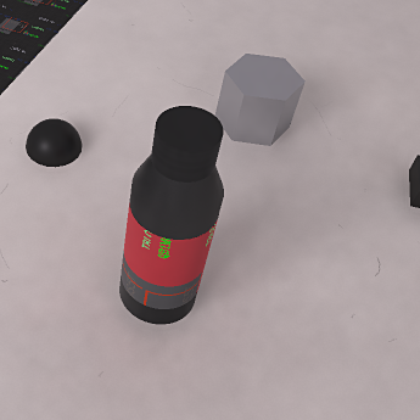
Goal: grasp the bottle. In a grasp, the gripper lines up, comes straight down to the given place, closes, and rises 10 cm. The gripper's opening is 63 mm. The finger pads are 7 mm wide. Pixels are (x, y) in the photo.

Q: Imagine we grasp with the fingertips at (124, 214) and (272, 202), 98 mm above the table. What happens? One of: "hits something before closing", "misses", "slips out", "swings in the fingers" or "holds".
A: misses
